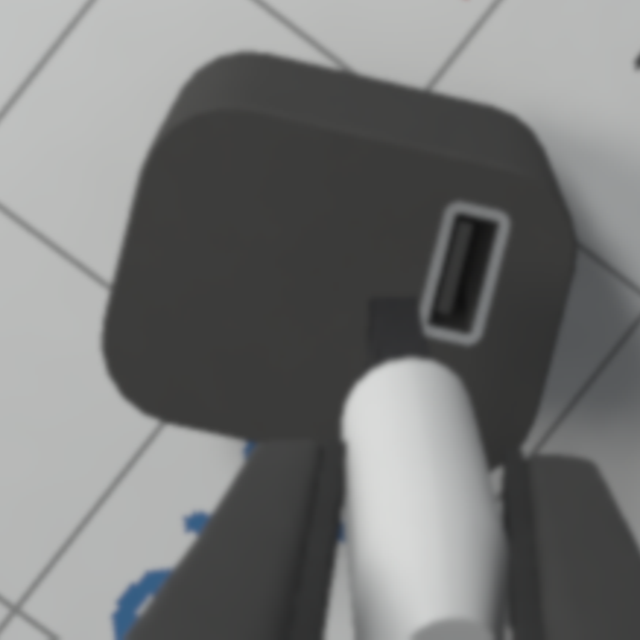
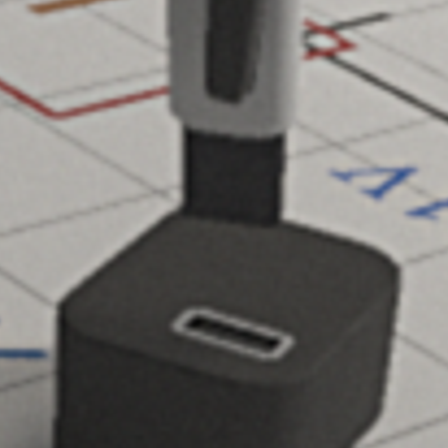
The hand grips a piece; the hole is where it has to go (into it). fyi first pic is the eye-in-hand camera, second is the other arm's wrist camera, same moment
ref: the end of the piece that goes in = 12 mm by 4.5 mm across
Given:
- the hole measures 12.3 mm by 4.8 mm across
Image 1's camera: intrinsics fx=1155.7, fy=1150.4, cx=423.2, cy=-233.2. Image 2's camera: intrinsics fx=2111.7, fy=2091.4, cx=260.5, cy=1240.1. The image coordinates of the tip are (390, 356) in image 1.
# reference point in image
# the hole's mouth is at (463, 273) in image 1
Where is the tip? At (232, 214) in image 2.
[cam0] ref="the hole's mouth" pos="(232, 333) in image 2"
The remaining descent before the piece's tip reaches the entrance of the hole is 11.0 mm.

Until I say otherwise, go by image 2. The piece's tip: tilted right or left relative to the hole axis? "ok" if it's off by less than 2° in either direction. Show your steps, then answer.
Tip at (232, 214)
10 mm back along its center line: (233, 131)
If it were straight, that would be at (240, 128)
The difference has a component of 6.1 px left
At about 8.54 px/mm, that's 6.1 / 8.54 = 0.7 mm
Its rear end leans asin(0.7 / 10) = 4° that way, so its tip points right
Final answer: right

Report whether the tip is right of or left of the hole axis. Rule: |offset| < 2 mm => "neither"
neither

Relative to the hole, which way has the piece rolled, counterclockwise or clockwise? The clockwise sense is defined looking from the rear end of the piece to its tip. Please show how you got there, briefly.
Across its tip, its midline runs from (184, 208) to (281, 221)
Matched to the hole, that would run from (188, 203) to (278, 226)
So it's rolled about 12° counterclockwise
Final answer: counterclockwise

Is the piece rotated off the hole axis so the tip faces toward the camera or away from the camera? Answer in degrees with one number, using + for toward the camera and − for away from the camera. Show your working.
Tip at (232, 214)
10 mm back along its center line: (233, 131)
If it were straight, that would be at (240, 128)
The difference has a component of 2.7 px toward the camera
At about 3.42 px/mm, that's 2.7 / 3.42 = 0.8 mm
Its rear end leans asin(0.8 / 10) = 5° that way, so its tip points away from the camera
Final answer: -5

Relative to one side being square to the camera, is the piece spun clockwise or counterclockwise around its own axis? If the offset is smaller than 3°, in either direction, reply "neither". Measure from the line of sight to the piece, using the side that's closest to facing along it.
clockwise

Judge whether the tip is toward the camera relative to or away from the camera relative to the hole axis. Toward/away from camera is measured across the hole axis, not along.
away
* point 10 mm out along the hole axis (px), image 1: (471, 324)
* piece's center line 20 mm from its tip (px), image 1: (417, 515)
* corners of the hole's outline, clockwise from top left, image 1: (455, 210), (501, 221), (471, 335), (425, 325)
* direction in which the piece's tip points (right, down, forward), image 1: [-0.13, -0.10, 0.99]
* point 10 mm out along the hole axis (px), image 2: (239, 252)
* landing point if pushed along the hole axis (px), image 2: (225, 303)
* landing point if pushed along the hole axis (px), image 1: (388, 297)

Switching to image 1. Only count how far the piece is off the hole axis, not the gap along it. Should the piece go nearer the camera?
Yes

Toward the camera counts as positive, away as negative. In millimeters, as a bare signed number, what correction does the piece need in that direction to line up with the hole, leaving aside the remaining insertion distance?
1.7
